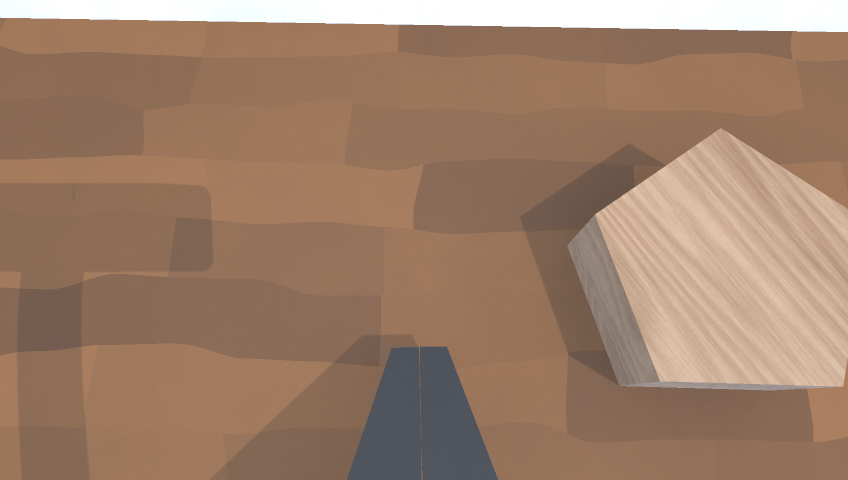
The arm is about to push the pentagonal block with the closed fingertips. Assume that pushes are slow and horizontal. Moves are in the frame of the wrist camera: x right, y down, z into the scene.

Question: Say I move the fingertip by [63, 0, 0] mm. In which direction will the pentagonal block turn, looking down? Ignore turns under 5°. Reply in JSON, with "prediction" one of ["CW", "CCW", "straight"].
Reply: {"prediction": "CCW"}

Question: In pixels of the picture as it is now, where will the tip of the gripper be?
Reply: [673, 362]
